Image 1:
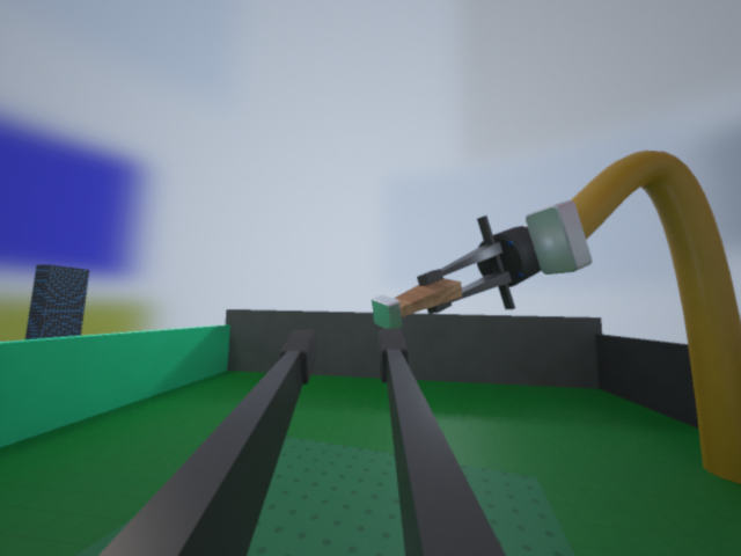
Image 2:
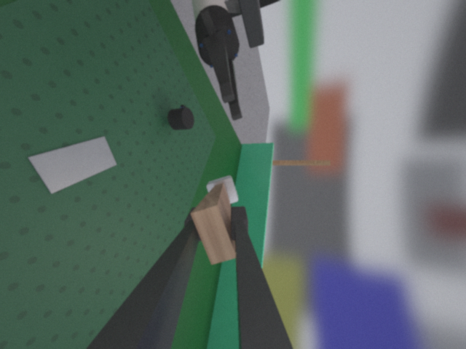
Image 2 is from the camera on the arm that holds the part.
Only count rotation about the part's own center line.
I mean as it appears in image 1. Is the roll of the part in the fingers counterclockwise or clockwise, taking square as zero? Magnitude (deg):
clockwise, 17.3°
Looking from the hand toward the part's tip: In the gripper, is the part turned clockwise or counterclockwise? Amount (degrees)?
counterclockwise, 17.3°
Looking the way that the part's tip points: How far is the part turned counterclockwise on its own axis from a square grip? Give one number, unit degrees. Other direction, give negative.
17.3
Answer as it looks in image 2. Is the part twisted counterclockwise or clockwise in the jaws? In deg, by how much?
counterclockwise, 17.3°
